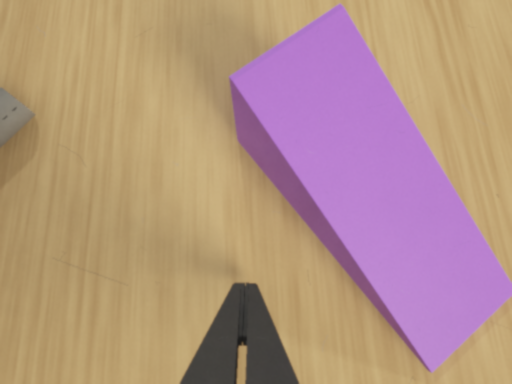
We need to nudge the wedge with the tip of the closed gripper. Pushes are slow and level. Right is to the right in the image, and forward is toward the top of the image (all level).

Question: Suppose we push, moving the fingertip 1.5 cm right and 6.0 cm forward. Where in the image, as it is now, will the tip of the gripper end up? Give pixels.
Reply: [281, 143]

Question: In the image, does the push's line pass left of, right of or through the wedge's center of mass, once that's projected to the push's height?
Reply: Left of it

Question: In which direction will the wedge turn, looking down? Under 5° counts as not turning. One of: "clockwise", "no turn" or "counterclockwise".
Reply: clockwise
